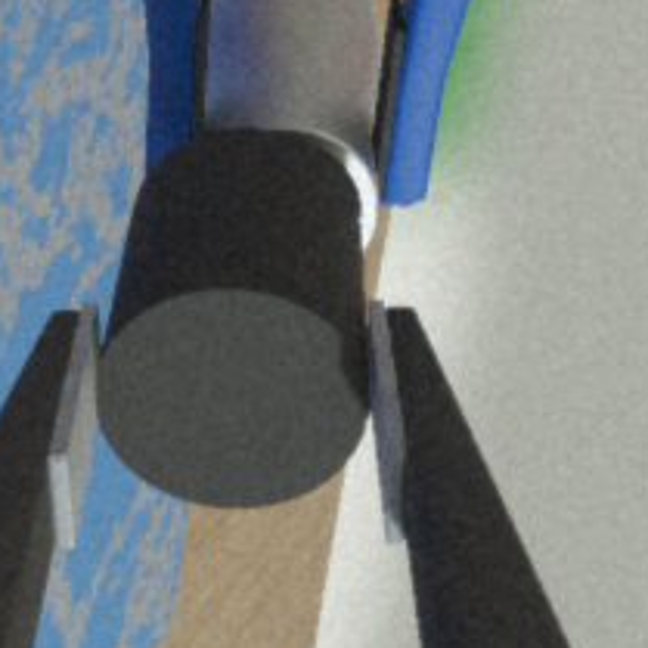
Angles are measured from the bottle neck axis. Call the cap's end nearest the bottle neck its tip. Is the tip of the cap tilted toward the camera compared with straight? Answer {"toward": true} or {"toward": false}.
{"toward": true}
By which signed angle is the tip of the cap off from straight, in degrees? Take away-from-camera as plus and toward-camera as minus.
-3°
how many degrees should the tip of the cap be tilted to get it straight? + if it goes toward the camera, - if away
-3°
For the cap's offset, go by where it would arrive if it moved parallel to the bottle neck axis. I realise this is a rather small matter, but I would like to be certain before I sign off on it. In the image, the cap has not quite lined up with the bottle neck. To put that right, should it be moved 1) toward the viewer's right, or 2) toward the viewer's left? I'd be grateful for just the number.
1
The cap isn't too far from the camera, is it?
Yes, it is.
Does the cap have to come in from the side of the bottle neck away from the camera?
Yes
